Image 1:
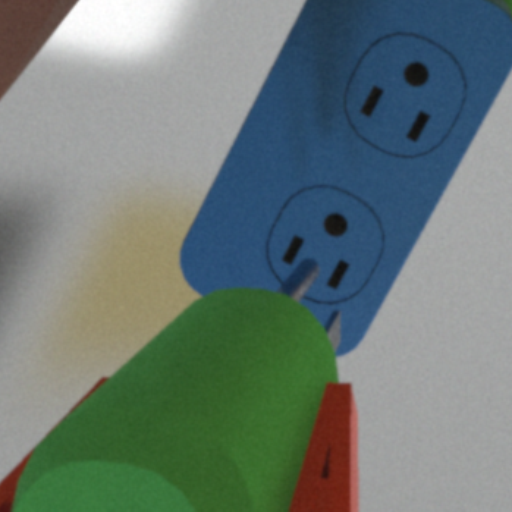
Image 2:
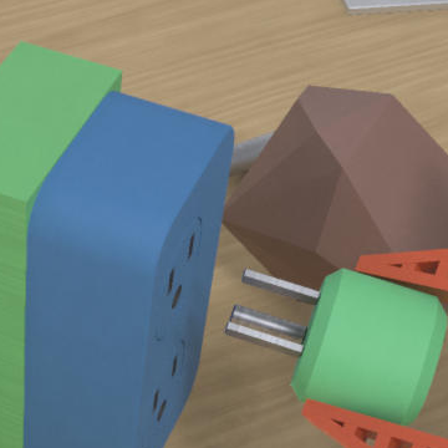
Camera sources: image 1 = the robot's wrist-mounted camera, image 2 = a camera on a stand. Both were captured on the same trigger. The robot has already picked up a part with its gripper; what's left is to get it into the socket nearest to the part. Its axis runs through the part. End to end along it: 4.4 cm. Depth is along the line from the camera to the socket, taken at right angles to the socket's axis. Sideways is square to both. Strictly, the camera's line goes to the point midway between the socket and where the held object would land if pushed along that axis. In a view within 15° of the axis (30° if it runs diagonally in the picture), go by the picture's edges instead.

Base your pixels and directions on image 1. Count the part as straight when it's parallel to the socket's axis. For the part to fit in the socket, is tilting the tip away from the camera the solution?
No
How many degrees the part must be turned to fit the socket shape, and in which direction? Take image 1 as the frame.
29° clockwise
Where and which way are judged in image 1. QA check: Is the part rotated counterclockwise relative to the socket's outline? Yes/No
Yes
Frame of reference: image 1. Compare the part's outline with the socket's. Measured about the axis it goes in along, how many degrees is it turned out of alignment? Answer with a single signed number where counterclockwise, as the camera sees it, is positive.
+29 degrees
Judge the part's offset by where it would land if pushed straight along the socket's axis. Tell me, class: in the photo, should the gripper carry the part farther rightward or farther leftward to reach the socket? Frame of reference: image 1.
It should carry it farther leftward.
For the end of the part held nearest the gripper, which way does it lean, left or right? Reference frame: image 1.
left
